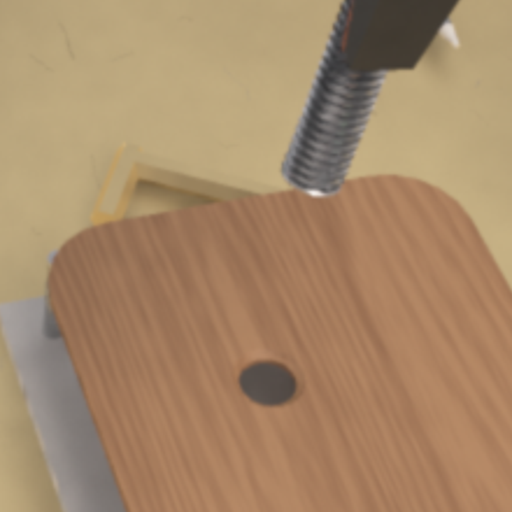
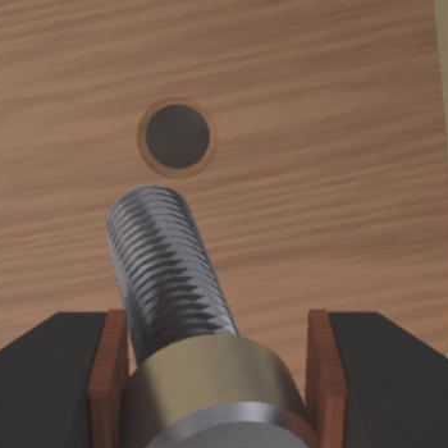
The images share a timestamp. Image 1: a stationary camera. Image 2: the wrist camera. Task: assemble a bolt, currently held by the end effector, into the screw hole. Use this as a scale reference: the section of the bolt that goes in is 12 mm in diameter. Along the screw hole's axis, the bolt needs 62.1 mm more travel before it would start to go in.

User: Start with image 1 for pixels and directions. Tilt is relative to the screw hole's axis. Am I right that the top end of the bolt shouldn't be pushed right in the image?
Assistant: Yes

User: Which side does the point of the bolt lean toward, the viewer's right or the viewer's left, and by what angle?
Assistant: The viewer's left, 6.2°

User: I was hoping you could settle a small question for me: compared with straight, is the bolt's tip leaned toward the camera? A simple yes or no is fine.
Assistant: Yes

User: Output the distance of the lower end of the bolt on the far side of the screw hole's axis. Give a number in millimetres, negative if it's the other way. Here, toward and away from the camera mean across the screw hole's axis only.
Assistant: -2.2

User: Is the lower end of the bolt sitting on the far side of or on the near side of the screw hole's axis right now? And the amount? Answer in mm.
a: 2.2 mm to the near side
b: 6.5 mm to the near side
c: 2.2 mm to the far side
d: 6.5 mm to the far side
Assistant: a
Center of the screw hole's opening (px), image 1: x=268, y=377
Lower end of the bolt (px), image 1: x=310, y=179
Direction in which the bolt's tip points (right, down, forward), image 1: [-0.23, 0.73, 0.64]
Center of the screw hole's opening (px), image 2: x=177, y=138
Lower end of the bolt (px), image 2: x=148, y=222
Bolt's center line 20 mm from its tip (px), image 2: x=172, y=300
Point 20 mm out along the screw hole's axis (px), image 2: x=173, y=163
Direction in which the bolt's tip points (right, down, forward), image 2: [-0.20, -0.59, 0.78]
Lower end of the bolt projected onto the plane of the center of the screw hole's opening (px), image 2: x=169, y=127
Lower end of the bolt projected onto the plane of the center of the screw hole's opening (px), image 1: x=260, y=384

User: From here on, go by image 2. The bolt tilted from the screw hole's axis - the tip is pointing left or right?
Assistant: Left

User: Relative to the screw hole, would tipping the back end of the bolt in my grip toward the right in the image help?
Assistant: No

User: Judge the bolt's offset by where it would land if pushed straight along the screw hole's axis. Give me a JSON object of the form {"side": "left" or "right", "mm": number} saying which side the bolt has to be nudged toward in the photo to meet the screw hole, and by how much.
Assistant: {"side": "right", "mm": 1.6}

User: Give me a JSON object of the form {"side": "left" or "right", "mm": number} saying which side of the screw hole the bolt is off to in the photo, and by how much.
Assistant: {"side": "left", "mm": 1.6}
